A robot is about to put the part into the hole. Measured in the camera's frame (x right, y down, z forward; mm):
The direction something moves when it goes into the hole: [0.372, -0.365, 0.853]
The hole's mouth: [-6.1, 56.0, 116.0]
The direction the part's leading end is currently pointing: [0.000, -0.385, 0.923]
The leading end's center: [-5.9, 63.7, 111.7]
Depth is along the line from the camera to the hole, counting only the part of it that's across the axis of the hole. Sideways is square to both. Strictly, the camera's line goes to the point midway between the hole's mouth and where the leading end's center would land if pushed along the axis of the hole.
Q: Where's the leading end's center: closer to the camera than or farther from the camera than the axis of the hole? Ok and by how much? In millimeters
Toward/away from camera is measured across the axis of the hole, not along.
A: Farther, 4.2 mm
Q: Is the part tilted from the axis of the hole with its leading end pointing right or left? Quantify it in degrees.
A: Left, 20°
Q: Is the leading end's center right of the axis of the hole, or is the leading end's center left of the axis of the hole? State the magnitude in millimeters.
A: Right, 4.4 mm
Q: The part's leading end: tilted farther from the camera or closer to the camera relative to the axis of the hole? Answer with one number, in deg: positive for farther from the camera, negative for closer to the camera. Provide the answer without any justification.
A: +8
